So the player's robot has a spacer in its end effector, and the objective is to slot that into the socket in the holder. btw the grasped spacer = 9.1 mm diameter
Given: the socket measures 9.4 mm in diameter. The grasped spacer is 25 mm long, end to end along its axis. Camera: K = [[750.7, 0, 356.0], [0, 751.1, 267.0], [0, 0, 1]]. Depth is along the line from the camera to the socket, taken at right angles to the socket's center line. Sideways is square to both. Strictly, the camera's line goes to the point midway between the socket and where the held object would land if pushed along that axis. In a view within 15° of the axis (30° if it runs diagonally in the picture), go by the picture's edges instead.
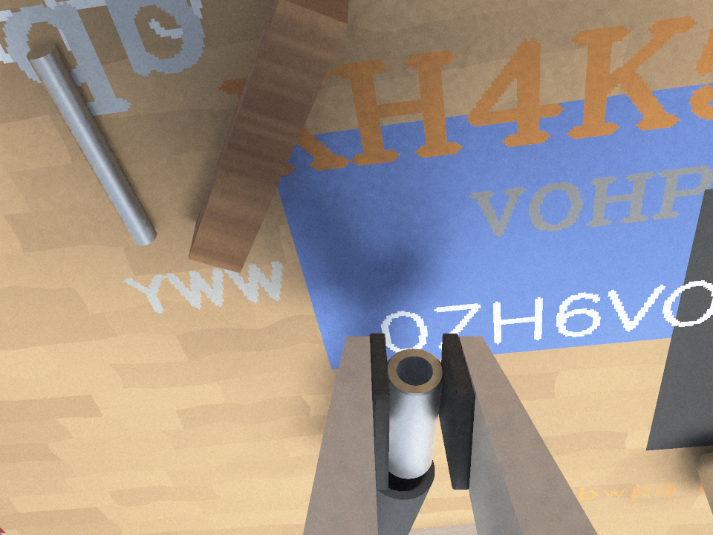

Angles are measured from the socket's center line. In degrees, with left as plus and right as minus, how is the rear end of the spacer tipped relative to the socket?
+9°
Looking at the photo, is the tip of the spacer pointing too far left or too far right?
It's pointing too far right.
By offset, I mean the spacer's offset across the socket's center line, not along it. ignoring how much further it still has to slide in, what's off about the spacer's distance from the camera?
it's too far
